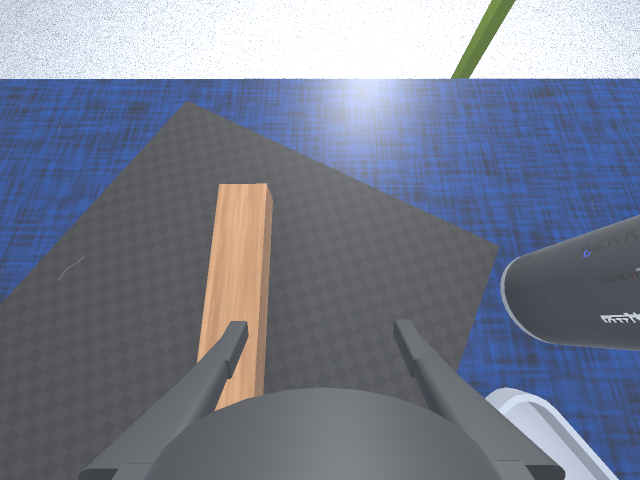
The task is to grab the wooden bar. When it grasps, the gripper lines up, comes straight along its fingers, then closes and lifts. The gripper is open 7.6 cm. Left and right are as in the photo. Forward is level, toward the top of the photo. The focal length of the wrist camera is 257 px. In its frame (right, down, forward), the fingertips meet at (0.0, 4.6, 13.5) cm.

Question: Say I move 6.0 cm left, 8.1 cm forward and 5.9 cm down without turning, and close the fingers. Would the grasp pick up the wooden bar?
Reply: Yes

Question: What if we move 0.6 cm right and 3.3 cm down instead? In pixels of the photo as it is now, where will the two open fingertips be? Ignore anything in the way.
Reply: (271, 328) and (389, 327)

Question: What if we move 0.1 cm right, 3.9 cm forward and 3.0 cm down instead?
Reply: (267, 267) and (378, 266)

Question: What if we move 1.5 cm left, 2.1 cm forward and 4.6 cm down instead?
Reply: (247, 297) and (352, 296)

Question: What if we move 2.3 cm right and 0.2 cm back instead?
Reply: (291, 332) and (437, 331)

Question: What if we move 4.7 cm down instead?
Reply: (266, 328) and (375, 327)

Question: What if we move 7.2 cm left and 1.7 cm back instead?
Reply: (104, 364) and (254, 363)

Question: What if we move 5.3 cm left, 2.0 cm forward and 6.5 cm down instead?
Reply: (205, 300) and (301, 299)
